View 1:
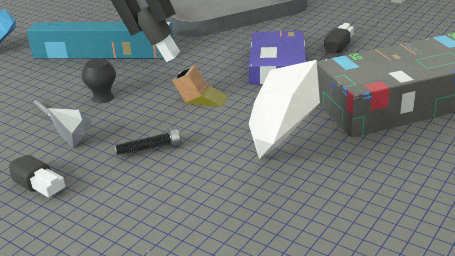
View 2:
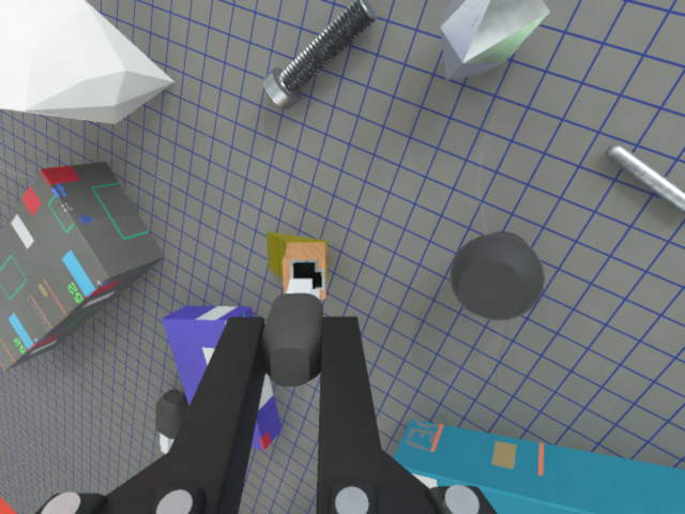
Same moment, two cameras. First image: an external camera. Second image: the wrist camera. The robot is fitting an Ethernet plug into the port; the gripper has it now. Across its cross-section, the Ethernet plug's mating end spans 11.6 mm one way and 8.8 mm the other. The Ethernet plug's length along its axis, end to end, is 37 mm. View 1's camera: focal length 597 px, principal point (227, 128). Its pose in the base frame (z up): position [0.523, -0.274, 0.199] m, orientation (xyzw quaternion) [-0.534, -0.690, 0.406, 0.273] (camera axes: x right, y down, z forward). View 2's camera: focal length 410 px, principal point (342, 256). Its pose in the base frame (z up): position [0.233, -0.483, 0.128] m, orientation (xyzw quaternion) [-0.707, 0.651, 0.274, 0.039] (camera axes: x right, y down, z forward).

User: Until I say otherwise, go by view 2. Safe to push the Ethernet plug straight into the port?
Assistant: Yes. It's lined up and straight, so slide it straight in.
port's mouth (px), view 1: (183, 73)
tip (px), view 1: (173, 56)
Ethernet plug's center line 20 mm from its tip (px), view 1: (157, 31)
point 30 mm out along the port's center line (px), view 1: (160, 35)
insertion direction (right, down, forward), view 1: [0.49, 0.80, 0.34]
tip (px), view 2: (301, 296)
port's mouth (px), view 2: (304, 279)
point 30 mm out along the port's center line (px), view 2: (297, 323)
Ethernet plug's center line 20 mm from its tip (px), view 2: (296, 328)
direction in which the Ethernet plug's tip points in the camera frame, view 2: [-0.02, -0.33, 0.95]
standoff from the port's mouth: 13.3 mm
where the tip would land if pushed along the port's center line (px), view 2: (304, 279)
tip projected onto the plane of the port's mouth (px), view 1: (183, 73)
